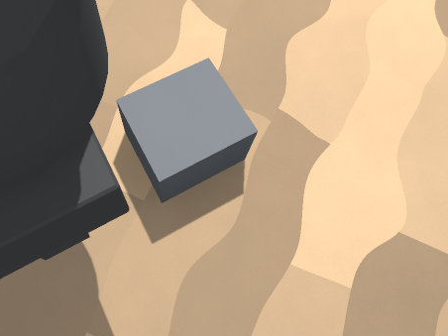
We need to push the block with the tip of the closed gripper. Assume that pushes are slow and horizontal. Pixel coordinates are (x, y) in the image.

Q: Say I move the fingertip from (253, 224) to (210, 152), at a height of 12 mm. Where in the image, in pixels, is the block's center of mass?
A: (184, 131)

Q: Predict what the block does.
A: It slides, and turns counterclockwise by about 5° (seen from above).
